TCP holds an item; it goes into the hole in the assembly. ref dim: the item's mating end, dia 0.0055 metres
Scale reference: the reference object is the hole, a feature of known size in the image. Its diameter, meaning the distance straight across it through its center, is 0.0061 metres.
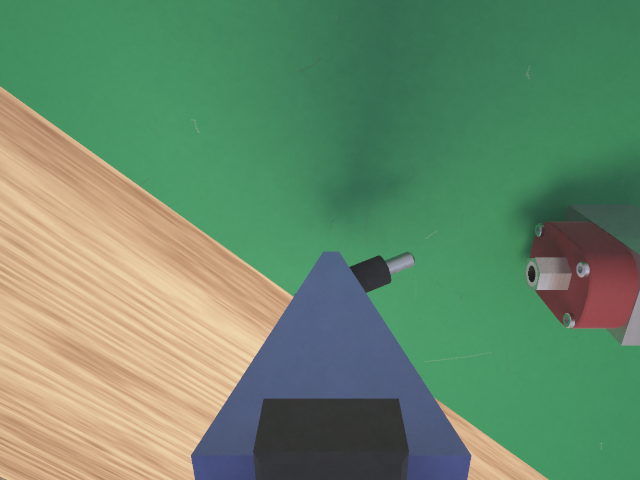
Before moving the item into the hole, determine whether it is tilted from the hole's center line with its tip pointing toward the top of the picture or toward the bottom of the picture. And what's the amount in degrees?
up, 21 degrees
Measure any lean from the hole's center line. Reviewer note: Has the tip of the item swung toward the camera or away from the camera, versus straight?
The tip has swung 10° away from the camera.
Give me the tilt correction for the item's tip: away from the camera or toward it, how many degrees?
Toward the camera, 10°
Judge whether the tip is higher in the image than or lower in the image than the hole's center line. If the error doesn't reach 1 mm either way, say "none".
higher
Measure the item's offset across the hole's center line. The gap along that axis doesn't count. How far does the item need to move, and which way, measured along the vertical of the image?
5.7 mm toward the bottom
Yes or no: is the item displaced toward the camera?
Yes
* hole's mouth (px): (531, 273)
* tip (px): (412, 257)
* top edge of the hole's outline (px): (531, 265)
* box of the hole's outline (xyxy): [528, 265, 535, 282]
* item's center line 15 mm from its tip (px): (373, 273)
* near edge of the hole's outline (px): (535, 274)
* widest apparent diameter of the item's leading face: 11 px
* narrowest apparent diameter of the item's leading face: 4 px
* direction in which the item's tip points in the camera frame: [0.92, -0.35, 0.18]
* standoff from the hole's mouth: 44.1 mm
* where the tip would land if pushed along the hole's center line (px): (538, 257)
